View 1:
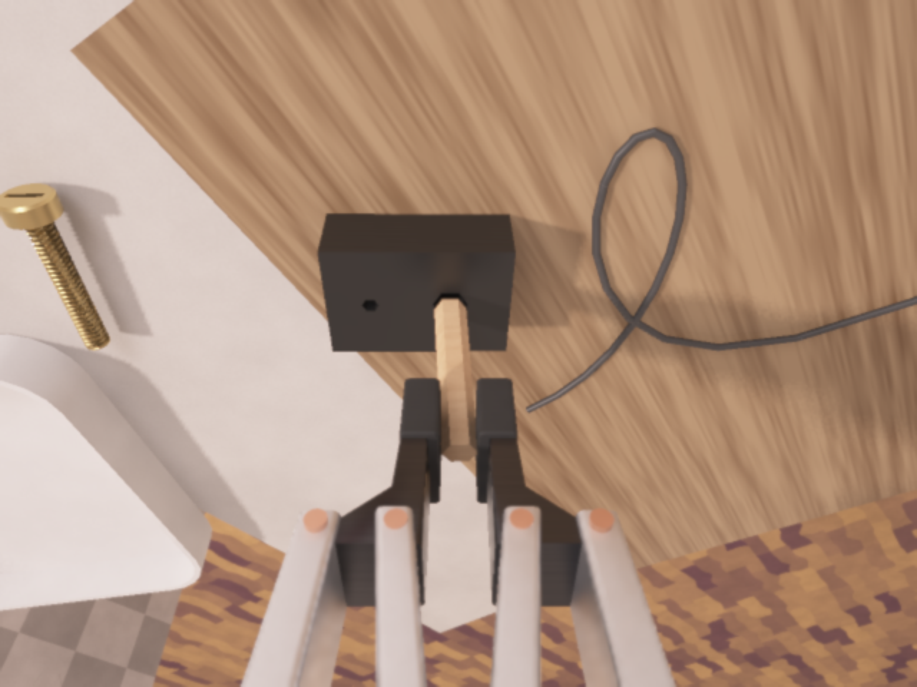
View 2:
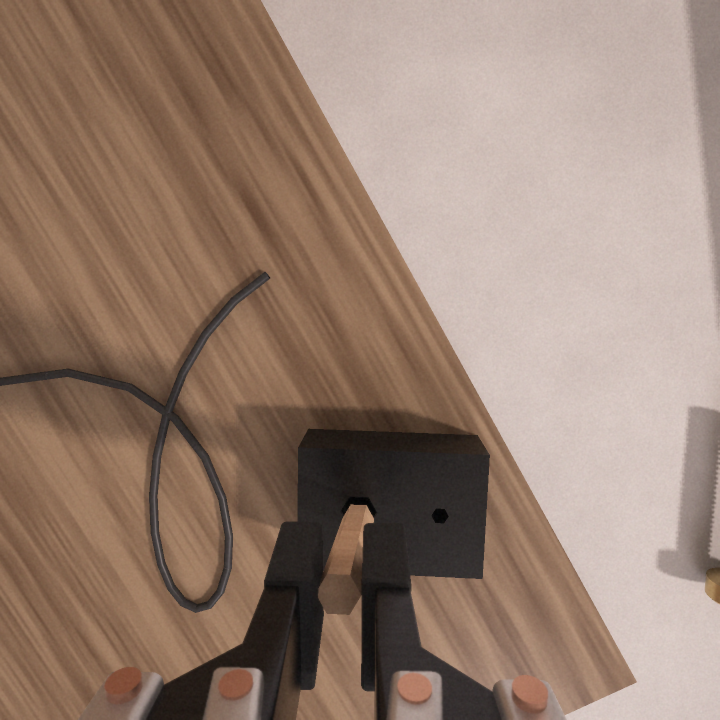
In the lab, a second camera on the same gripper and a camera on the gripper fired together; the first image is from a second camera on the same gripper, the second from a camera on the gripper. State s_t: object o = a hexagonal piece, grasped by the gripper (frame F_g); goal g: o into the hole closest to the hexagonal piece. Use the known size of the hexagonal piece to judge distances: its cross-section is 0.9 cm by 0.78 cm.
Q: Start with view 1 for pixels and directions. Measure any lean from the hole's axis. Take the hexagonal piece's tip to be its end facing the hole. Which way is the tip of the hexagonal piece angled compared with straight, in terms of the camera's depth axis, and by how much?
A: Toward the camera, 7°
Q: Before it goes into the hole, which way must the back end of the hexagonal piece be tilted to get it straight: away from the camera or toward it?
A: The back end must be tilted 7° toward the camera.
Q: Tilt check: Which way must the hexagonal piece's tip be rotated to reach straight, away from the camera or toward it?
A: The tip must be rotated 7° away from the camera.
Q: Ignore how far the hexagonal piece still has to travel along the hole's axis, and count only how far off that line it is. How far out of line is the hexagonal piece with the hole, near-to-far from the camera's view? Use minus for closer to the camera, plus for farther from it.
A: -0.7 mm
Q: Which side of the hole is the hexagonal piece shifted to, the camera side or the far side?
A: The camera side, 0.7 mm.
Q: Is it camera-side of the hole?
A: Yes.
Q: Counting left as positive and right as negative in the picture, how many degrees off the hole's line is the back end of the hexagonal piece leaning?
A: -2°
